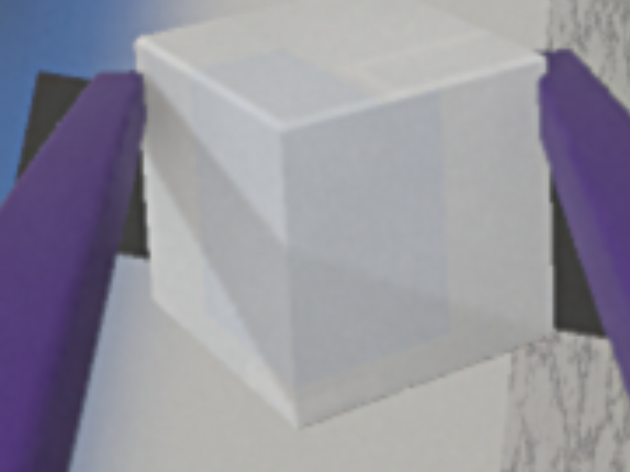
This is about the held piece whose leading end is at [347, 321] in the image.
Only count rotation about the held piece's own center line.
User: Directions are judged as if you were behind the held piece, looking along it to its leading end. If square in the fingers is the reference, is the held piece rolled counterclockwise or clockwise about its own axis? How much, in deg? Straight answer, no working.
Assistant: 30.8° counterclockwise
